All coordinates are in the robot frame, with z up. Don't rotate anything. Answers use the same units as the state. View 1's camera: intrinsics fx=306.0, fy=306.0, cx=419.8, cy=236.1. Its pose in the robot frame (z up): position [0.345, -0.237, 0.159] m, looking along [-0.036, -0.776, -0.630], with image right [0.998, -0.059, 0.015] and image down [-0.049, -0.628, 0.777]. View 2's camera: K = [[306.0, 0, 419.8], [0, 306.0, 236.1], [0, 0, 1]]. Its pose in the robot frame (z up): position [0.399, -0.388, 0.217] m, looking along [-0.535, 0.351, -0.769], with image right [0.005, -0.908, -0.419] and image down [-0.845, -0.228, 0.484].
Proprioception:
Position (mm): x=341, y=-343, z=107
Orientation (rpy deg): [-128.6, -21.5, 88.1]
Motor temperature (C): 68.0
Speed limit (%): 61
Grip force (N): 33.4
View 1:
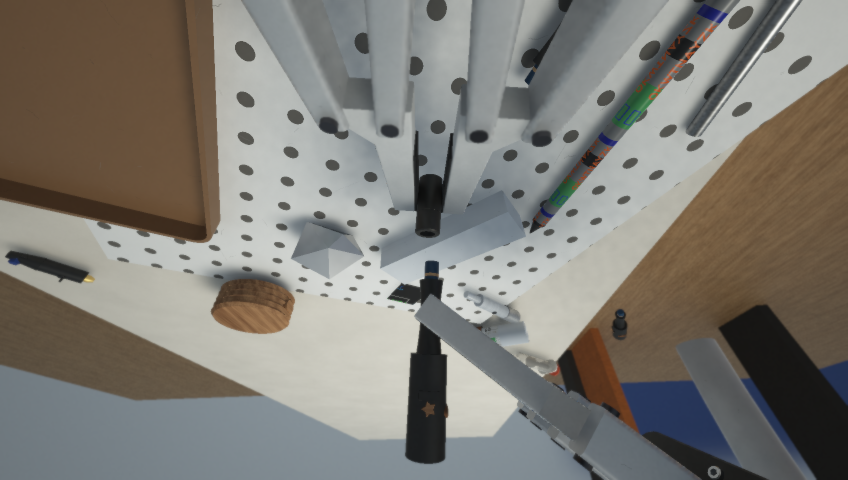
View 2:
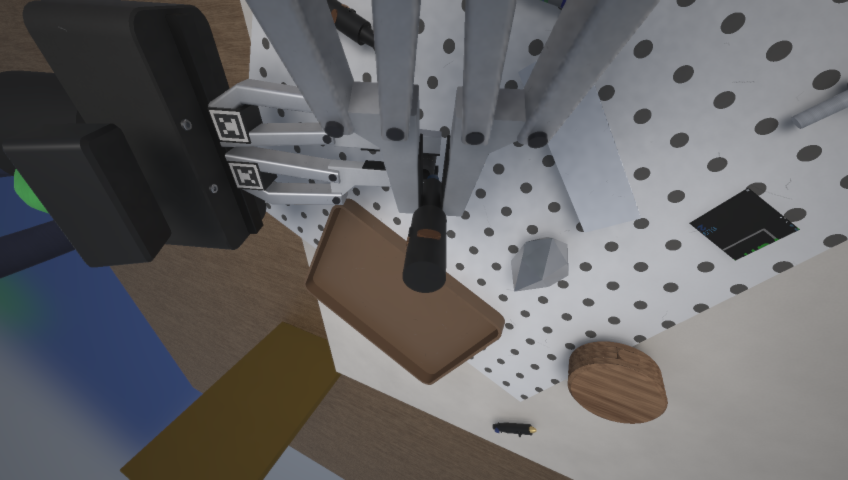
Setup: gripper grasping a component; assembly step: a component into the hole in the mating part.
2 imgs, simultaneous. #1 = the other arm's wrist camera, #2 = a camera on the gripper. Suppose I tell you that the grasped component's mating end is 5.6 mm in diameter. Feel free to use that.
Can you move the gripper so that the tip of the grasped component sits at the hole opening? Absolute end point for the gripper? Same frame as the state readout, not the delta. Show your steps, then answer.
Now at x=341, y=-343, z=107
Move by x=-1, y=8, z=-8
x: 341 - 1 = 340
y: -343 + 8 = -335
z: 107 - 8 = 99
Final answer: x=340, y=-335, z=99
